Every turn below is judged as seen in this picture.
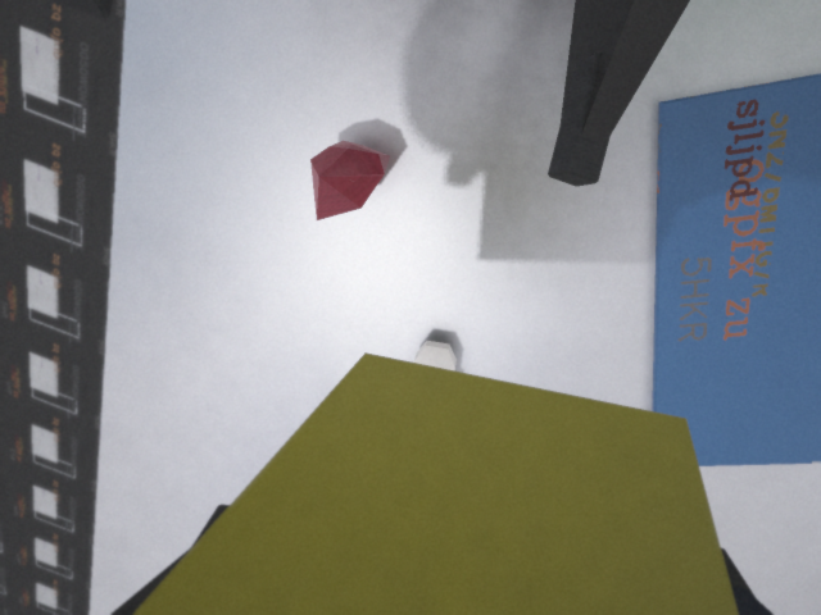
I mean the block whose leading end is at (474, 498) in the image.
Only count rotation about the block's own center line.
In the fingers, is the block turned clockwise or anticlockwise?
Clockwise
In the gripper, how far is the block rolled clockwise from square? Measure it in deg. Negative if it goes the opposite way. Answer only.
14
